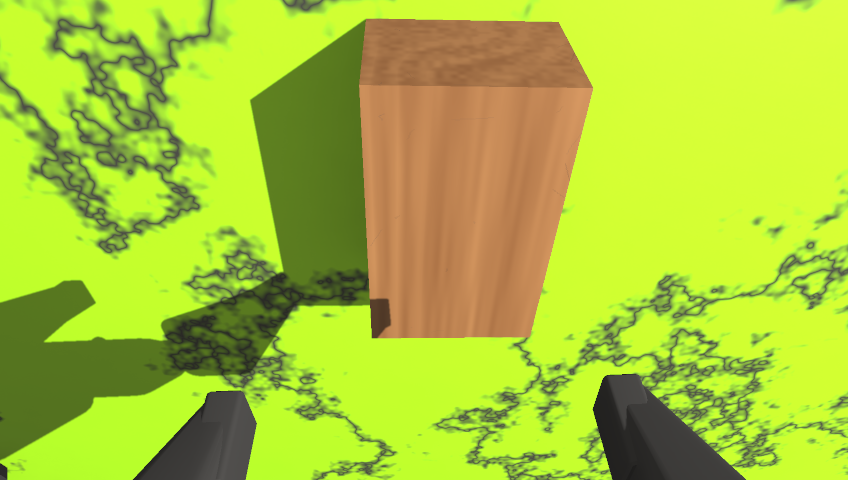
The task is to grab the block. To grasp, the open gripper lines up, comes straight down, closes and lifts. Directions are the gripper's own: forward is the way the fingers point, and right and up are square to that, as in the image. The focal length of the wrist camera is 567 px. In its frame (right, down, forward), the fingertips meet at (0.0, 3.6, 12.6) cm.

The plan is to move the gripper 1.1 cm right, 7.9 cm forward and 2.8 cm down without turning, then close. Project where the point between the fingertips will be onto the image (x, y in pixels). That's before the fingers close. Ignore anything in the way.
(449, 244)

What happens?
It's held firmly, and lifts cleanly.
